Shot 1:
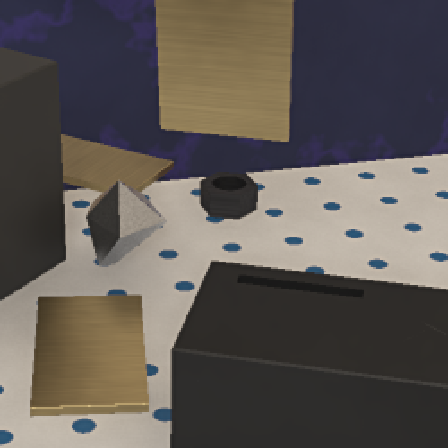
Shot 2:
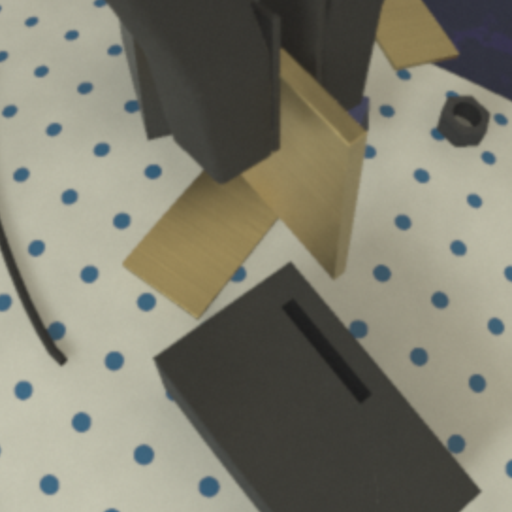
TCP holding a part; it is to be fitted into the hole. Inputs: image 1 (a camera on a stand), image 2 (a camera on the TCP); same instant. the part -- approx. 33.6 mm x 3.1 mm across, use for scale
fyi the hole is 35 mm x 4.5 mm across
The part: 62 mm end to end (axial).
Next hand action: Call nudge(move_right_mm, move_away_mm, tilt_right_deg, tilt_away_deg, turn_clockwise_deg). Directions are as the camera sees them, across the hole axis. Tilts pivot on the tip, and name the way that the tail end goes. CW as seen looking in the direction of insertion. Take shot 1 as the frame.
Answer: nudge(22.1, -2.5, 1, 10, 1)
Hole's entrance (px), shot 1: x=300, y=286
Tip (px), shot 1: x=224, y=132
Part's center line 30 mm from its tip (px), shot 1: x=224, y=29
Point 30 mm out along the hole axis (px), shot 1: x=306, y=187
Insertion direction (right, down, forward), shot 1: [-0.01, 0.87, 0.50]
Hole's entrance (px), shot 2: x=326, y=350
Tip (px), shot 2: x=290, y=220
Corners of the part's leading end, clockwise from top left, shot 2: x=238, y=171, x=249, y=163, x=345, y=272, x=333, y=281
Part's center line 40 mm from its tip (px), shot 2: x=281, y=132
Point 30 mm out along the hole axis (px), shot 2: x=346, y=314
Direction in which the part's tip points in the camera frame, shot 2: [0.04, 0.25, 0.97]
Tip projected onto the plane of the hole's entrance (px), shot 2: x=274, y=291
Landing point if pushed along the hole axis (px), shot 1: x=220, y=278
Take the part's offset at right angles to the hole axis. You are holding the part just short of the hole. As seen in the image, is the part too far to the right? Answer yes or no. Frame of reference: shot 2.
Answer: No
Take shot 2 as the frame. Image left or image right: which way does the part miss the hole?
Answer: Image left
